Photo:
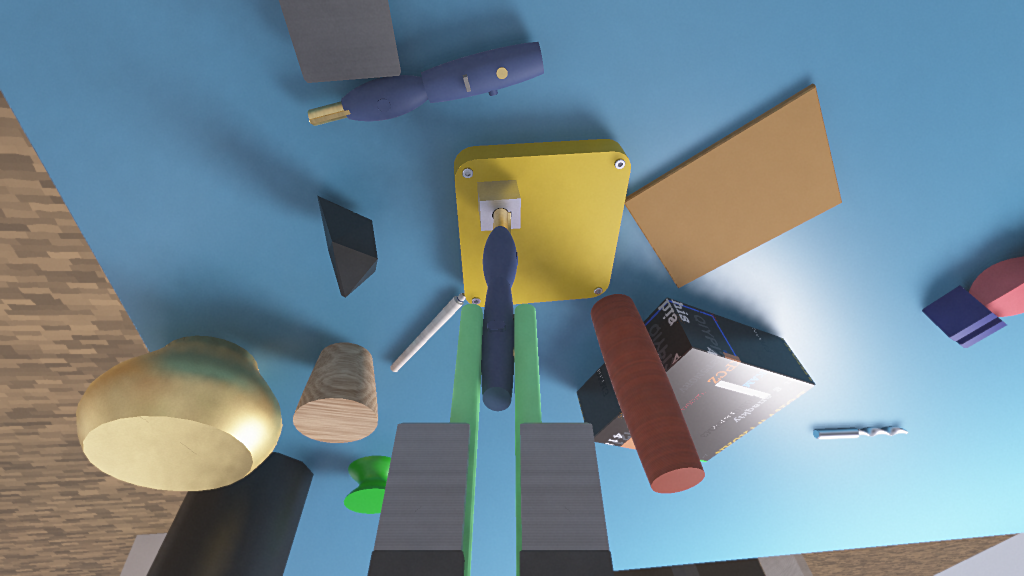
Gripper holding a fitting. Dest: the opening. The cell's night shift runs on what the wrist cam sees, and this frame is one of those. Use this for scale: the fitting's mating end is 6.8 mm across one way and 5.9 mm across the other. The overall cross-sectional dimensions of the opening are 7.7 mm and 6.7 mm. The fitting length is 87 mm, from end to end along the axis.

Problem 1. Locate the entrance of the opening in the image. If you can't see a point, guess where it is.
[500, 215]
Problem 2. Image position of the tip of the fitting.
[501, 214]
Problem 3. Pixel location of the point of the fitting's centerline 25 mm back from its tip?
[500, 253]
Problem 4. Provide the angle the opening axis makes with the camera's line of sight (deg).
35 degrees
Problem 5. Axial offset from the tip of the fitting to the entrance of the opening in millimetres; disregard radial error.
2.1 mm
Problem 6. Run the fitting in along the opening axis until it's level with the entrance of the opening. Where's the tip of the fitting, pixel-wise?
[500, 211]
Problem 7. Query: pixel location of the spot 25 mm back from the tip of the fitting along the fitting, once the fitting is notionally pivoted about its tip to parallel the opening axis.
[508, 253]
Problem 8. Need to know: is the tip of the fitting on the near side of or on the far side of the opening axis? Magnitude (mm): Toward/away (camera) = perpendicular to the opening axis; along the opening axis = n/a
near side, 1.7 mm
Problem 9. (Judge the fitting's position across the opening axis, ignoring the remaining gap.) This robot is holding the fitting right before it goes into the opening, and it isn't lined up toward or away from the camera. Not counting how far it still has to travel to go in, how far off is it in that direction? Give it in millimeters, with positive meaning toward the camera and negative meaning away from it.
+1.7 mm
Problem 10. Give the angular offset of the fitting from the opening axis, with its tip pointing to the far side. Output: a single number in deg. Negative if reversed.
2
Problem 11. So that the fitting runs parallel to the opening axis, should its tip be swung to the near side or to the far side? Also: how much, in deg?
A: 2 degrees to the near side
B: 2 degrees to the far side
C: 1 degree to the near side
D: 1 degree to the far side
A
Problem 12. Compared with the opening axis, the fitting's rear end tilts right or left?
left
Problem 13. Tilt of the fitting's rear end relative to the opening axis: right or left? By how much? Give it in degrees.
left, 7 degrees
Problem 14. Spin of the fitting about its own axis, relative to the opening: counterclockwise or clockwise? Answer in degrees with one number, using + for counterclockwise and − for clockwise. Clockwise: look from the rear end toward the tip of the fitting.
3
